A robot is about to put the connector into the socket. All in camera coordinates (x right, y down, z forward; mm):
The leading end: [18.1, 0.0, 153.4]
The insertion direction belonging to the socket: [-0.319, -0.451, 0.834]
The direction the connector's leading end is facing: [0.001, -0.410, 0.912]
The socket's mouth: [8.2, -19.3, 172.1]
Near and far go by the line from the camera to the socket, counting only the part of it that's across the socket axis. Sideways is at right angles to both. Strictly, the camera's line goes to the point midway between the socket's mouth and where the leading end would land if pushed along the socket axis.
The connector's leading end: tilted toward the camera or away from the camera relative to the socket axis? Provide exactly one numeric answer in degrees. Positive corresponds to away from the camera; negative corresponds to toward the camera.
16

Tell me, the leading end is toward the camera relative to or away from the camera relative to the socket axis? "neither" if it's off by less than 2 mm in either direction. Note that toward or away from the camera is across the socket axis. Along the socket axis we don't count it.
Away

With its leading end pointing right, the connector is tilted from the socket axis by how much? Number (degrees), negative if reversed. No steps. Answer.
11
